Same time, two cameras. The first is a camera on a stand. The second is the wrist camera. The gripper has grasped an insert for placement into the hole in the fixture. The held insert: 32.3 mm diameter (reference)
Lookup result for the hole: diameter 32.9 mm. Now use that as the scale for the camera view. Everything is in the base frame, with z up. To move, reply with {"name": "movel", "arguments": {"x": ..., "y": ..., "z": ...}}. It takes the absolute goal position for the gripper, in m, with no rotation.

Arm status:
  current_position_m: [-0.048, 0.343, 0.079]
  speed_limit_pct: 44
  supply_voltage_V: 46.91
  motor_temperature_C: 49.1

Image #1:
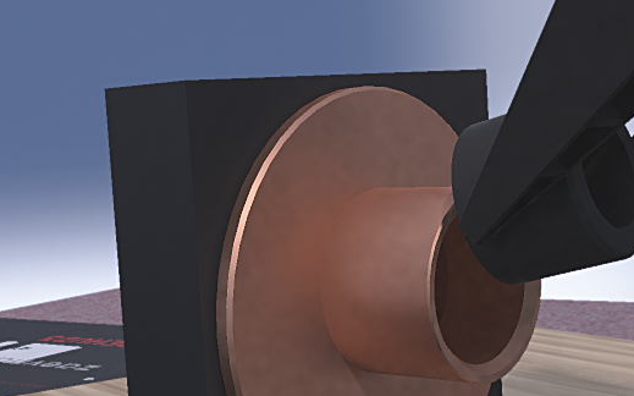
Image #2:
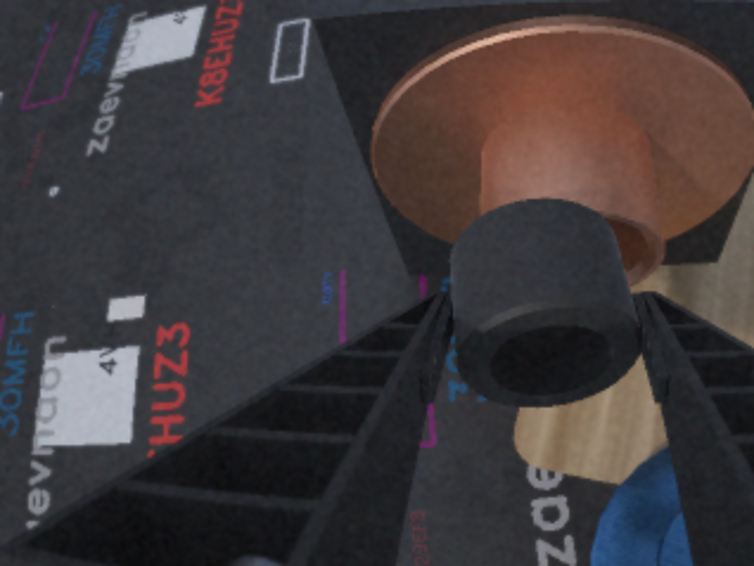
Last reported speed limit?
44%

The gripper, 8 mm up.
{"name": "movel", "arguments": {"x": -0.048, "y": 0.343, "z": 0.087}}
